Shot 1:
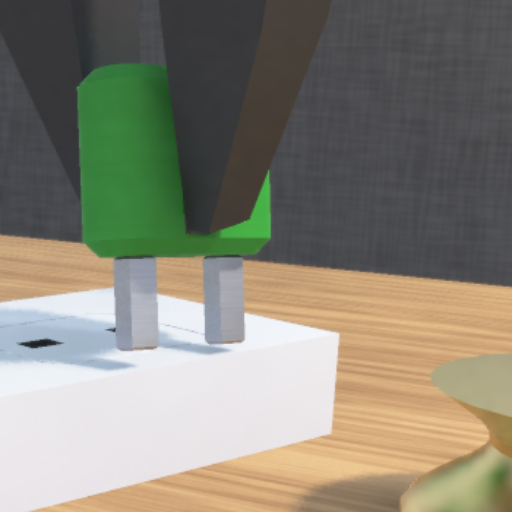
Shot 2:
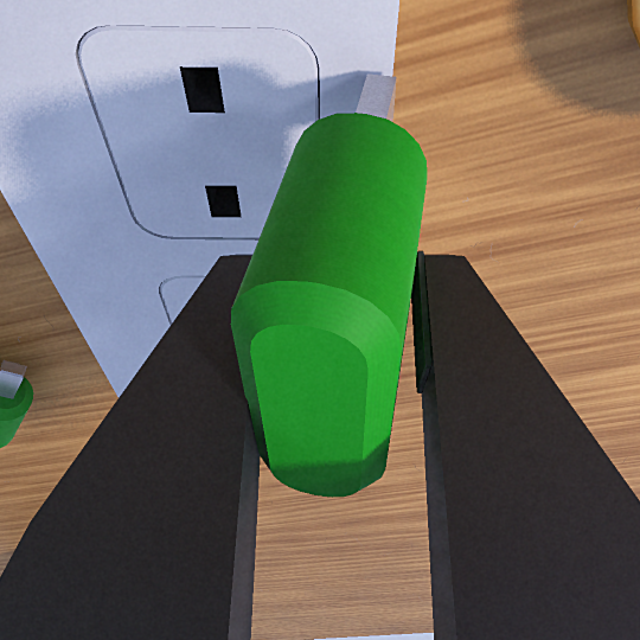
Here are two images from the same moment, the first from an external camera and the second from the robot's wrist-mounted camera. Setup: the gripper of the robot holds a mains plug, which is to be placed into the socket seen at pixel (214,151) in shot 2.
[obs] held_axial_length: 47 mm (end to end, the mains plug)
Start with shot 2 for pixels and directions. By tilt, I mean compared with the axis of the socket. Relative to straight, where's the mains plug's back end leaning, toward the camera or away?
It's leaning toward the camera.
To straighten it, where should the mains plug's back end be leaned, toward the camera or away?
It should be leaned away from the camera.
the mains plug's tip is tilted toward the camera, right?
no
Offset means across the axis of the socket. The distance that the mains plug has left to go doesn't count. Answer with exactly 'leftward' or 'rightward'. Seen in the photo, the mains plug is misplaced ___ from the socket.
rightward
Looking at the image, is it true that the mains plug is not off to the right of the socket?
No
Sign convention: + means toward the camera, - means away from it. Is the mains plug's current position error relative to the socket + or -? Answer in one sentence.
The error is +.
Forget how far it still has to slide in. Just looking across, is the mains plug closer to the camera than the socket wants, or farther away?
closer
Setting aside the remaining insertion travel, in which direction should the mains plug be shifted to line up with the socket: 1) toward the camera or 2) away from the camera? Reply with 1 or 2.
2
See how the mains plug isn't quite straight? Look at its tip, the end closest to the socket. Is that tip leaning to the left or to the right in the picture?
Right
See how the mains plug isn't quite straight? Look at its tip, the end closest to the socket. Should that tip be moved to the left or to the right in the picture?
Left
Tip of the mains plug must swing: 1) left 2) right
1
